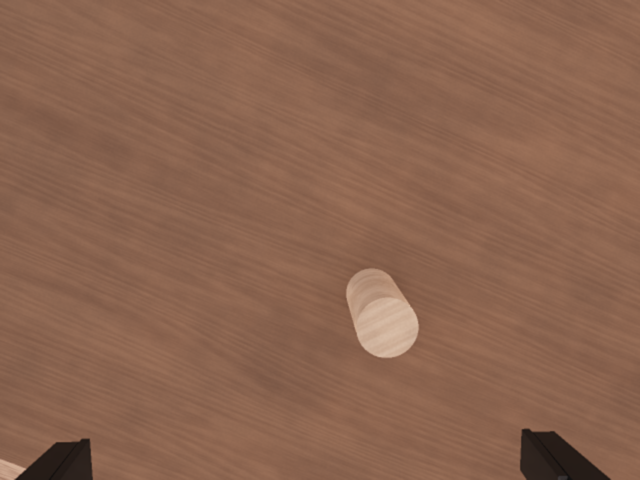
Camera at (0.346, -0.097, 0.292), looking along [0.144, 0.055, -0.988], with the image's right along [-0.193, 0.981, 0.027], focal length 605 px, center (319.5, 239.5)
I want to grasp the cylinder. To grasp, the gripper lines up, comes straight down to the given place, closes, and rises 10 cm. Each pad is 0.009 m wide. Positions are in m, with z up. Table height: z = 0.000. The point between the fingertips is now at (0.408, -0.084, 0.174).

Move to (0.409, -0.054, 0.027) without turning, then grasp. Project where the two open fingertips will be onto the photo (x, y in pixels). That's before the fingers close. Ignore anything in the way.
(270, 306) and (467, 303)

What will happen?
It's held firmly, and lifts cleanly.

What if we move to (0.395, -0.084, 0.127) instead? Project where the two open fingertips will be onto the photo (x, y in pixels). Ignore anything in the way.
(156, 331) and (472, 325)

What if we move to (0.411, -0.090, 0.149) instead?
(101, 413) and (459, 406)

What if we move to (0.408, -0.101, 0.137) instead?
(77, 377) and (411, 370)
